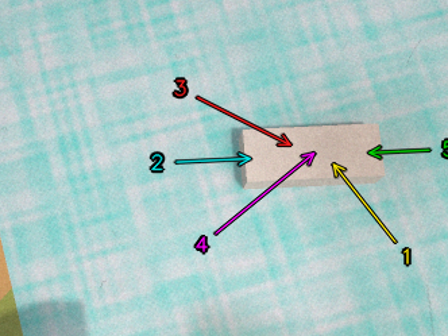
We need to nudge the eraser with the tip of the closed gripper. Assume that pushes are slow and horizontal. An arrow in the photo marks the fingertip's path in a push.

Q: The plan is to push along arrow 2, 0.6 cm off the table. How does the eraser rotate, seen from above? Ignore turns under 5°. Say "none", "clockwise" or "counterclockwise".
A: none
